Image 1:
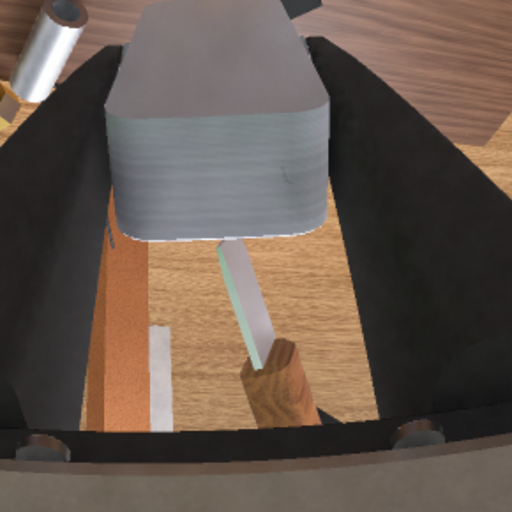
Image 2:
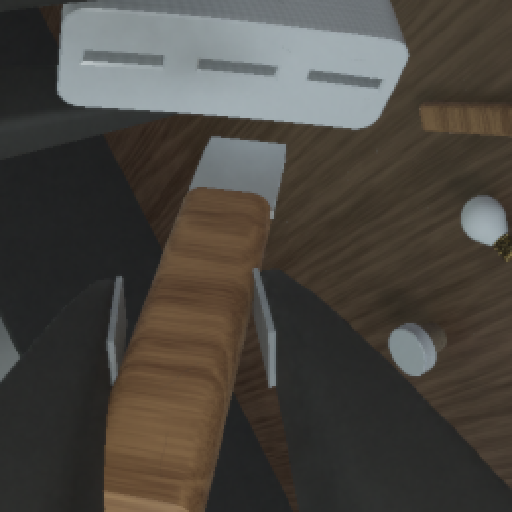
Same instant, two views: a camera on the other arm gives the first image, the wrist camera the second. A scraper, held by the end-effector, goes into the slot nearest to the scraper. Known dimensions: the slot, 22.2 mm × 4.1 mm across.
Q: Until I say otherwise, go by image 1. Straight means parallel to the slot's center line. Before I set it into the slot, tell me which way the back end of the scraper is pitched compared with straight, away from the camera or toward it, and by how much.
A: Toward the camera by 18°

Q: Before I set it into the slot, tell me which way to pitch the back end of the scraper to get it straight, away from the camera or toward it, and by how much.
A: Away from the camera by 18°

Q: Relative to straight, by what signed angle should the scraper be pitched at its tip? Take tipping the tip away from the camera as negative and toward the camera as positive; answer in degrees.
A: +18°

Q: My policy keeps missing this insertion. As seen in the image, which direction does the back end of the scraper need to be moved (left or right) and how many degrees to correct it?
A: Left, 16 degrees

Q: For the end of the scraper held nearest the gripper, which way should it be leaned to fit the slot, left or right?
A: left

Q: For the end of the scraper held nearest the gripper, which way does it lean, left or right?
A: right
